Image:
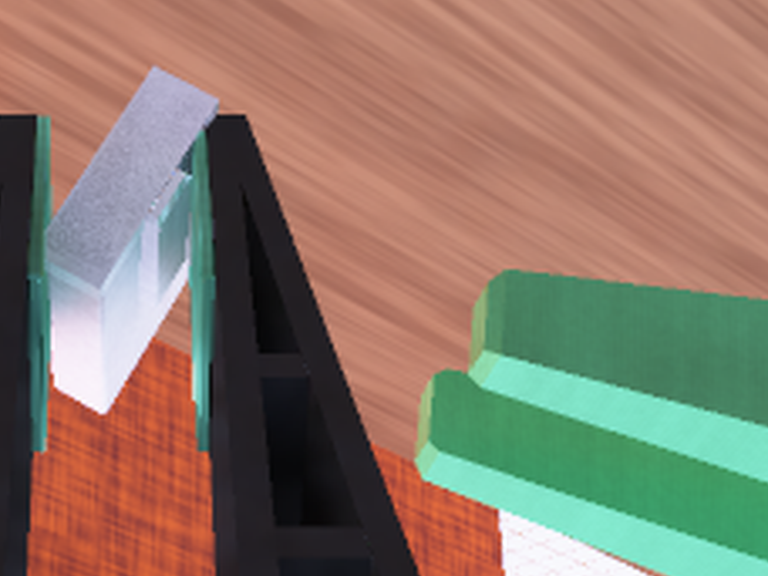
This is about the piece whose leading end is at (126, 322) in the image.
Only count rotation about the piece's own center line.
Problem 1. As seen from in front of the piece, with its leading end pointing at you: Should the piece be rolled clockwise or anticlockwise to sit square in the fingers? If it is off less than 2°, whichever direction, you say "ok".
Clockwise
